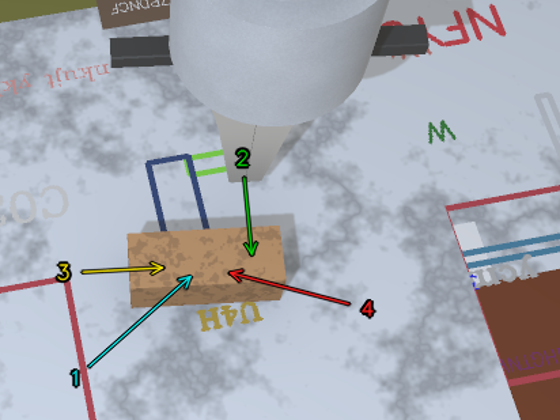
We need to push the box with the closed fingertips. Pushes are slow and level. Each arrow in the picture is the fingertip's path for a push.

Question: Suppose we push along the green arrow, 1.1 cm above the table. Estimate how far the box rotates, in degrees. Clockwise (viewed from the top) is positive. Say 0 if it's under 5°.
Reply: 15
